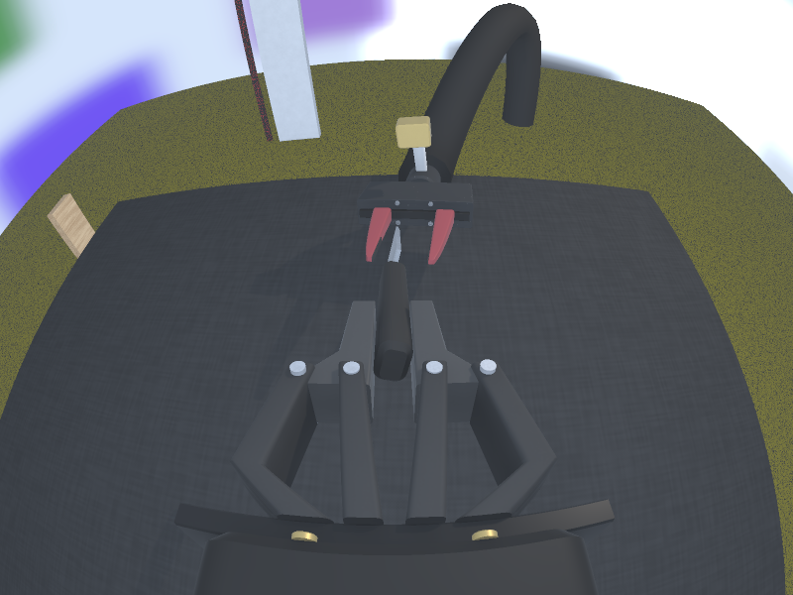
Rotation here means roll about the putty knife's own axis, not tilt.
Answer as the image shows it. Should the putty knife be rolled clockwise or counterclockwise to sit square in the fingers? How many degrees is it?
Counterclockwise, 13.4°

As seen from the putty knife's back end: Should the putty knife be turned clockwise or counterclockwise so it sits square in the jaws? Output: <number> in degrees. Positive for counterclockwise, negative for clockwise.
13.4

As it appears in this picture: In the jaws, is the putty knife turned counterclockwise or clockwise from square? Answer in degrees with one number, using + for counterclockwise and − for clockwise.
-13.4
